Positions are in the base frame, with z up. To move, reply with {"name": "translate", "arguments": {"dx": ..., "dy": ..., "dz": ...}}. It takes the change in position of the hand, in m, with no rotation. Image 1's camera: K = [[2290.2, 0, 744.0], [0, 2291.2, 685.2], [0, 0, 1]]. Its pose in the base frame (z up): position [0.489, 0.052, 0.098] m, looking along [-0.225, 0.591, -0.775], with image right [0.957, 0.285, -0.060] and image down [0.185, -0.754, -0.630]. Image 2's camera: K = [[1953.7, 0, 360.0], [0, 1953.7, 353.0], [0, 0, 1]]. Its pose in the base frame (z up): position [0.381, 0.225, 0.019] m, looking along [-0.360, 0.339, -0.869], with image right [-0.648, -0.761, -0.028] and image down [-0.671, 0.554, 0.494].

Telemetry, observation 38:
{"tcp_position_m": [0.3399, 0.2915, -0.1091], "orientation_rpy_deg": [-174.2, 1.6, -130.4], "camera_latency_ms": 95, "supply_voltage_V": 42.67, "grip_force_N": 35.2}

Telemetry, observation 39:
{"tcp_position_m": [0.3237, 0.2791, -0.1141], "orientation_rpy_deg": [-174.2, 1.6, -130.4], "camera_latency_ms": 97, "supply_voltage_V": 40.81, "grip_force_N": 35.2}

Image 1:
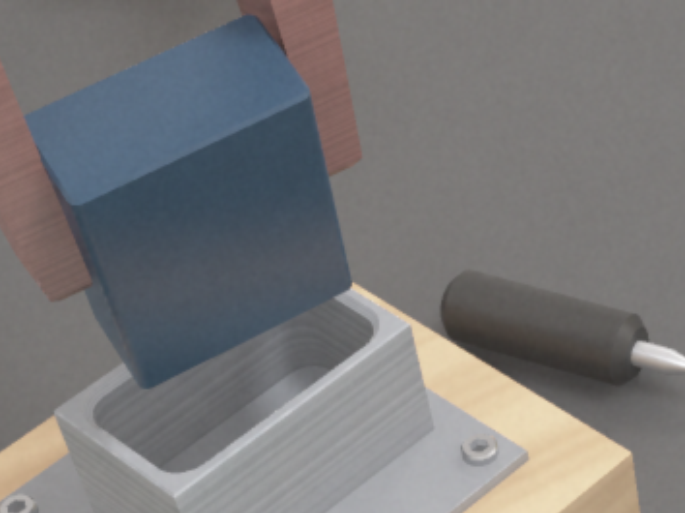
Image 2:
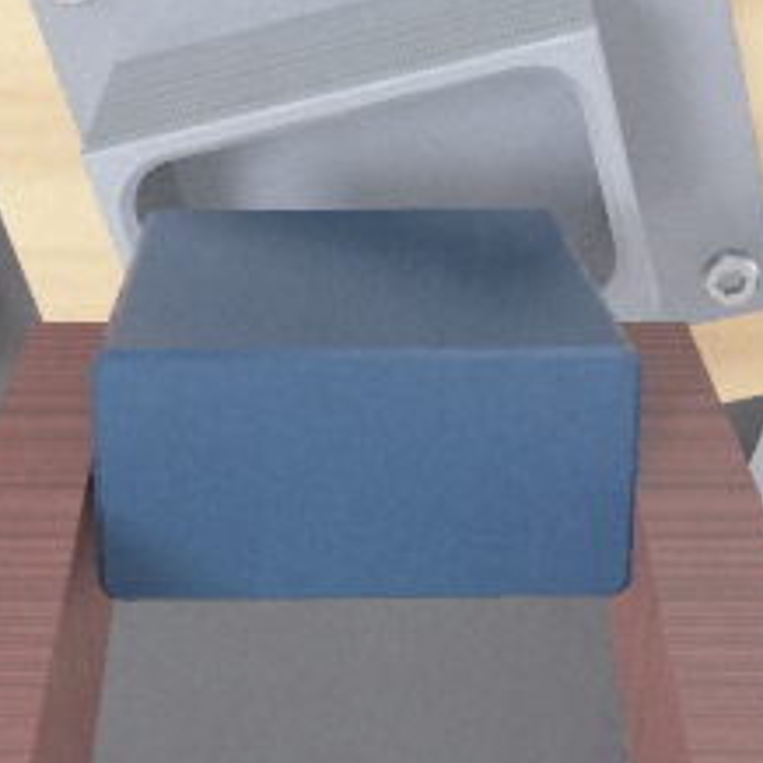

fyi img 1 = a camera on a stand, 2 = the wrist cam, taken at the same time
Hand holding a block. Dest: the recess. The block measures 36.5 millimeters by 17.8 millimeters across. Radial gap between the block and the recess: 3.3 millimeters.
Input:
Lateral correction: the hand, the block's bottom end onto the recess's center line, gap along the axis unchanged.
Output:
{"name": "translate", "arguments": {"dx": -0.0007, "dy": -0.0020, "dz": 0.0000}}
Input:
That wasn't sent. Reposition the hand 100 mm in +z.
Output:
{"name": "translate", "arguments": {"dx": 0.0000, "dy": 0.0000, "dz": 0.1000}}
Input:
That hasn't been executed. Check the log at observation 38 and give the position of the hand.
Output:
[0.3399, 0.2915, -0.1091]
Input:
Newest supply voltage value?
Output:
40.81 V
